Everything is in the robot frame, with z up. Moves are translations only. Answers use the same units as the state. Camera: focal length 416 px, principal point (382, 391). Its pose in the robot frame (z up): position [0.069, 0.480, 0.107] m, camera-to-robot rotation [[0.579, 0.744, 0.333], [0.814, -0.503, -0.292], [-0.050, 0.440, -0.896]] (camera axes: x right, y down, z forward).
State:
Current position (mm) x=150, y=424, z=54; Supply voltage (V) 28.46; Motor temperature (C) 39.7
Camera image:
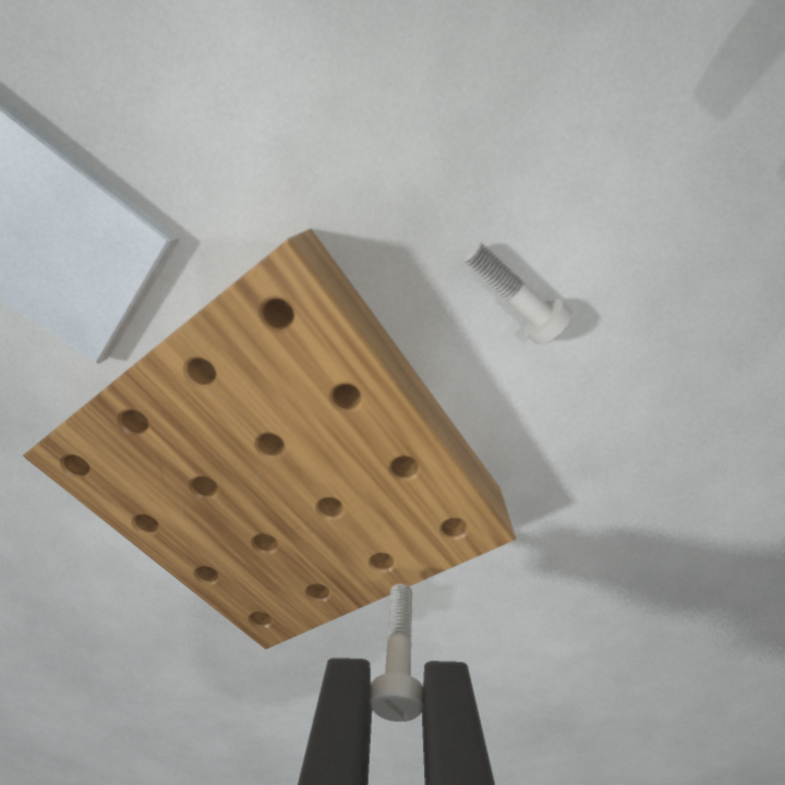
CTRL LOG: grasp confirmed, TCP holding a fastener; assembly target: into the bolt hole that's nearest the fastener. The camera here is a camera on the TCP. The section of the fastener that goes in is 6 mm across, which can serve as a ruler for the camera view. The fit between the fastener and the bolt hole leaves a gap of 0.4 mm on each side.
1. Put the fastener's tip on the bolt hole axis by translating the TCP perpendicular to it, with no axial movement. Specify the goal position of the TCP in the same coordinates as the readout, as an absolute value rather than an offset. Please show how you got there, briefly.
Now at x=150, y=424, z=54
Move by x=-5, y=-3, z=0
x: 150 - 5 = 145
y: 424 - 3 = 421
z: 54 + 0 = 54
=> x=145, y=421, z=54
